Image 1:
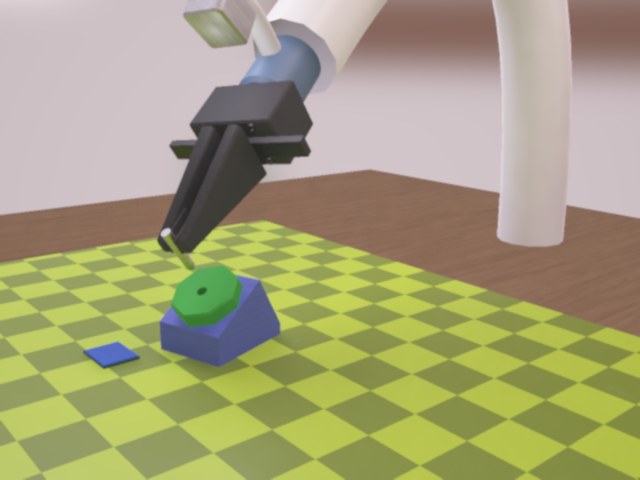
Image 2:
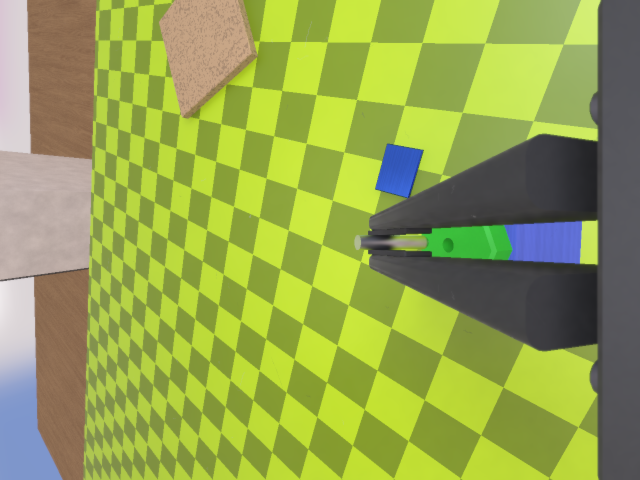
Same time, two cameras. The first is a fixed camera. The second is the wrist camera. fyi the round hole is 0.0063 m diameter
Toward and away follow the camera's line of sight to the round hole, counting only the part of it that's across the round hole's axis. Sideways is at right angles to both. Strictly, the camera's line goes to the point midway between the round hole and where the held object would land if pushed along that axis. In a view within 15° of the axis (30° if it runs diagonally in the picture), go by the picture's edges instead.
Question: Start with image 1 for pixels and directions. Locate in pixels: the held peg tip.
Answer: (192, 268)

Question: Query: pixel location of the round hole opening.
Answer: (201, 291)

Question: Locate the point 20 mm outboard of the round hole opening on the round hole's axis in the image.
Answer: (188, 267)

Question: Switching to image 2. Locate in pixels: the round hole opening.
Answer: (448, 245)

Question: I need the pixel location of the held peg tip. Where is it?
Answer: (427, 242)

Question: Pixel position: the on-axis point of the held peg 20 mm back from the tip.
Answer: (382, 242)

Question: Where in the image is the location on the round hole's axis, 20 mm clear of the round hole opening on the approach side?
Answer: (410, 248)

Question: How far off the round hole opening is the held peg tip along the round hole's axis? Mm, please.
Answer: 14.6 mm

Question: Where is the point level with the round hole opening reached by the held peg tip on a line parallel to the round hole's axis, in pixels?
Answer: (455, 240)

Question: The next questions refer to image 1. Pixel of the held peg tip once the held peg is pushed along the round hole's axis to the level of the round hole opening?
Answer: (202, 285)

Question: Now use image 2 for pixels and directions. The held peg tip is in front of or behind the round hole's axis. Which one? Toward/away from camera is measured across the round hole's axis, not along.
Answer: In front

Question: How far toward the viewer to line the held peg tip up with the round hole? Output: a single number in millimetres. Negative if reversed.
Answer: -4.1

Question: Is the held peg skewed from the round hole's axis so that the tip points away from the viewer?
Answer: No

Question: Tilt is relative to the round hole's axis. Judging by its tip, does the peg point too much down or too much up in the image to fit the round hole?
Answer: down

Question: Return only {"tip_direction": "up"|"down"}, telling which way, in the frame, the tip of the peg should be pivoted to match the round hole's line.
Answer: {"tip_direction": "up"}

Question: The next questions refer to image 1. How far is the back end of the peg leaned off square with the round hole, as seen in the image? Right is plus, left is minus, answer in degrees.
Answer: -5.6°

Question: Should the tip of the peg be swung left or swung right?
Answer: It should be swung left.
